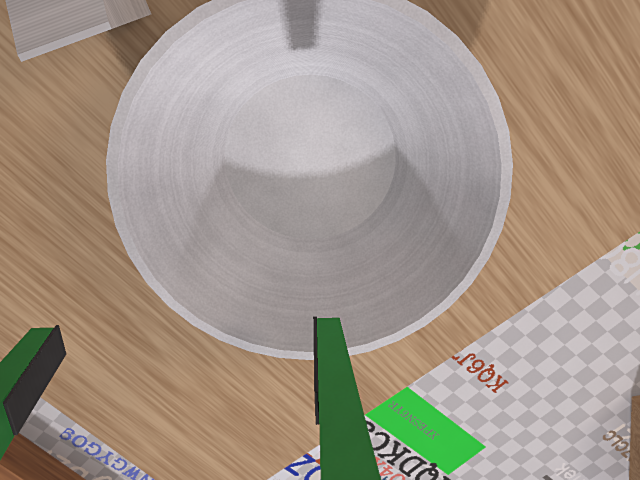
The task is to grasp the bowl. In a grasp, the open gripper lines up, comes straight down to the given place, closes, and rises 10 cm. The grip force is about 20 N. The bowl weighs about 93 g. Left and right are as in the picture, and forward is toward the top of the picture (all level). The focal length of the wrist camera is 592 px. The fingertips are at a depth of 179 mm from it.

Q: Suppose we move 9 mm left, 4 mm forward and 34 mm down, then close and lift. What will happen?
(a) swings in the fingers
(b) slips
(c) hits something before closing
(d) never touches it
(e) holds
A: a

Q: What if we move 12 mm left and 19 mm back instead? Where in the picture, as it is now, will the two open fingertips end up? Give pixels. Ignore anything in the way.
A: (35, 390) and (275, 381)

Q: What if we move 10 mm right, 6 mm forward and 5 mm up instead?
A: (88, 332) and (349, 323)
